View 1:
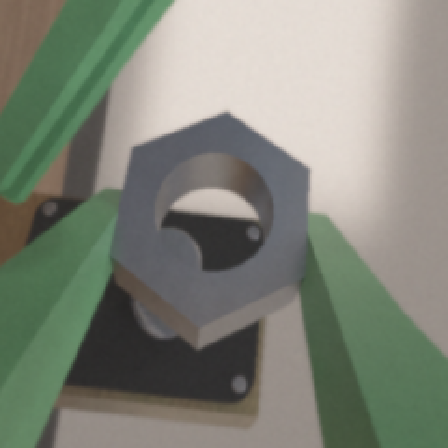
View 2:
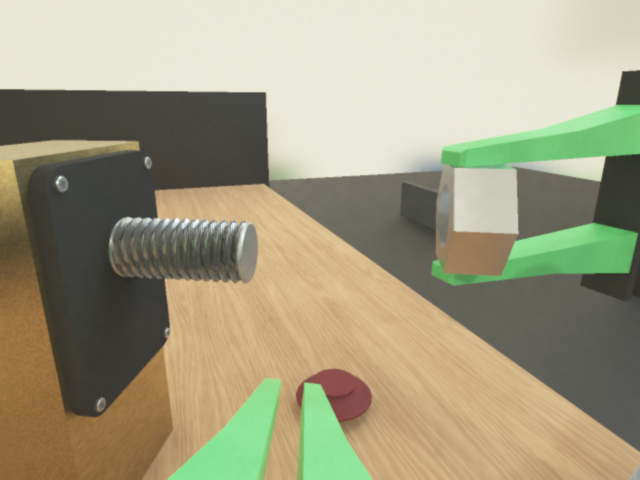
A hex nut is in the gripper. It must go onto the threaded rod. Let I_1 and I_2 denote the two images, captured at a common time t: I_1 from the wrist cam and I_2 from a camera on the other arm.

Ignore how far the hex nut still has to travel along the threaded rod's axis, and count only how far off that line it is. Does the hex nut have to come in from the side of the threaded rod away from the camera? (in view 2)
Yes
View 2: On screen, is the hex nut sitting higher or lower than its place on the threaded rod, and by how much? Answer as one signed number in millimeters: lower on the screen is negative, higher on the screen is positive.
+16.9 mm
